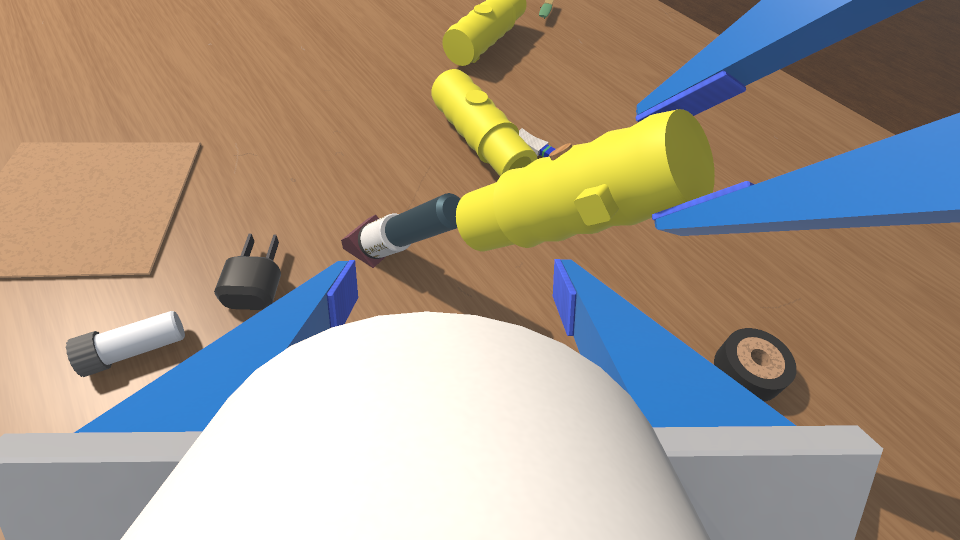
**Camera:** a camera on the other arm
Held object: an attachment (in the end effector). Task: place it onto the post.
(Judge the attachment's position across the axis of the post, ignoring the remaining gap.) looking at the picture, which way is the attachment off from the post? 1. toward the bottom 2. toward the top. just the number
1

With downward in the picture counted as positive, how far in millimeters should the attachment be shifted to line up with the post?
-8 mm

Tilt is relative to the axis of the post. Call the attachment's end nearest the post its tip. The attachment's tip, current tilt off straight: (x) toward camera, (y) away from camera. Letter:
x
